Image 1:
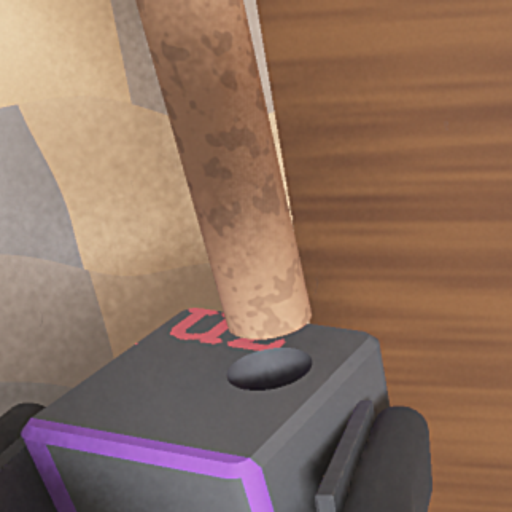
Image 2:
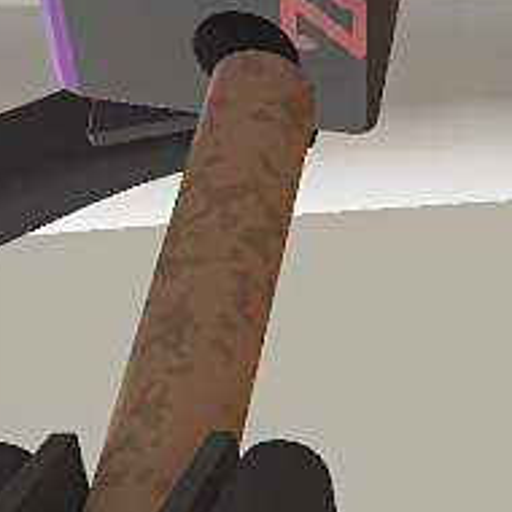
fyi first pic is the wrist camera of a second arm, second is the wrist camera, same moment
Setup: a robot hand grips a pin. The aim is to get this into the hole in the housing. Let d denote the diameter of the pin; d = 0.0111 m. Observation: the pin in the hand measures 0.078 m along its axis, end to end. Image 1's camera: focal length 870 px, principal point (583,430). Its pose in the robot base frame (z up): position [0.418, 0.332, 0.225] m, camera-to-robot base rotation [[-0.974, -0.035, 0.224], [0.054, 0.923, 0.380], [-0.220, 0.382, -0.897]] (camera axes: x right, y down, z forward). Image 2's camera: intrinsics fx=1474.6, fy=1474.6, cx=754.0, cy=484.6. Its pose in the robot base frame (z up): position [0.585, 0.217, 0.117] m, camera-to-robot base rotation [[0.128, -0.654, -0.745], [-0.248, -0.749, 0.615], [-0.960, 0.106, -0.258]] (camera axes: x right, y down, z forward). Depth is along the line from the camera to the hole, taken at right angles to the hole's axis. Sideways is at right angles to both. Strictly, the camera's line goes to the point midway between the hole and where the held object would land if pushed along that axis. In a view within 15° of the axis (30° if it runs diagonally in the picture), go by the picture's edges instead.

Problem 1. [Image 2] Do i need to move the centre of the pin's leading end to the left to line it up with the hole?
yes
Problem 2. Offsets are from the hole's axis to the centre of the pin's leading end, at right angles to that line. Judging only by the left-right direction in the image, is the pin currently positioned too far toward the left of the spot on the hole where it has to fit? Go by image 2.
No
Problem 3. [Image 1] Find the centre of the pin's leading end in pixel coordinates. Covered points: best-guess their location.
(270,319)
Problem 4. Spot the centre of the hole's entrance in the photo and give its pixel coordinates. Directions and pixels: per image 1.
(269,368)
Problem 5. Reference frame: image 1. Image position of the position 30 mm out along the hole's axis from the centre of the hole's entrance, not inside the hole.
(213,151)
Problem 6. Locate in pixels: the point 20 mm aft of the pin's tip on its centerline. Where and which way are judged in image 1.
(234,175)
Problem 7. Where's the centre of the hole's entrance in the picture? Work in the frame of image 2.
(246,54)
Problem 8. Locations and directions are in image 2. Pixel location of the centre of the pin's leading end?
(264,92)
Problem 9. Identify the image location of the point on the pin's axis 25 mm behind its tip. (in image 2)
(222,257)
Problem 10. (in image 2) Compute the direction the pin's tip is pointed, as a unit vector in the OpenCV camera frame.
[-0.03, -0.81, 0.59]
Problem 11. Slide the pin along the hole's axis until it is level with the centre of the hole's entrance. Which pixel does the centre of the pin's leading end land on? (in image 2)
(274,56)
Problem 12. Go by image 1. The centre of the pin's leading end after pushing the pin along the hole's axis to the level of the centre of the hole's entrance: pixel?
(279,357)
